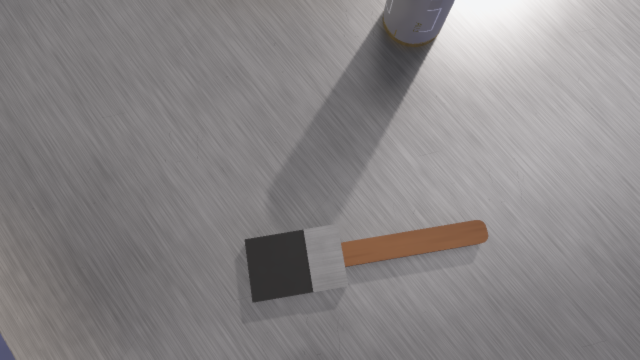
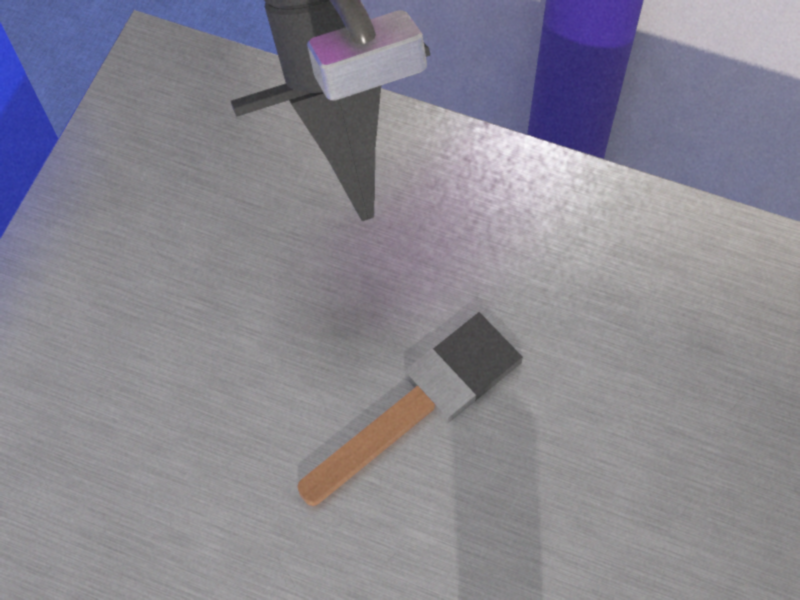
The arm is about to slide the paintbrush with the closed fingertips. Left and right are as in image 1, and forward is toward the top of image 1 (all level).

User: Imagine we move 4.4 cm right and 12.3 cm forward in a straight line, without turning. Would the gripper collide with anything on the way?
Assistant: No
